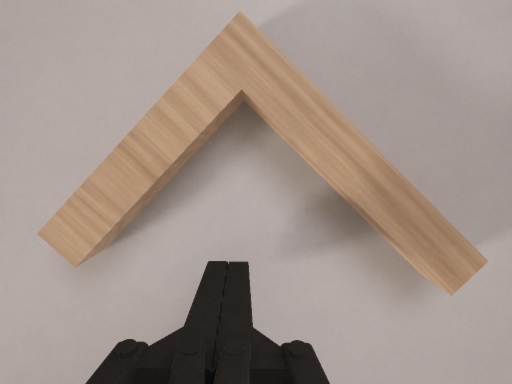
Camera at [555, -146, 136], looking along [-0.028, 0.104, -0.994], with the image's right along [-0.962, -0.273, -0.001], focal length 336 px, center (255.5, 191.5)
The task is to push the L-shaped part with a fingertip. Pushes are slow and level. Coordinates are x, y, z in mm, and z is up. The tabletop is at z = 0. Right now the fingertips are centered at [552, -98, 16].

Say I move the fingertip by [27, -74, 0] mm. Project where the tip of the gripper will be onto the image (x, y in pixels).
[211, 63]

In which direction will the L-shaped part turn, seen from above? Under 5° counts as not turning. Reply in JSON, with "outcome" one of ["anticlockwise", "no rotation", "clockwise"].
{"outcome": "clockwise"}
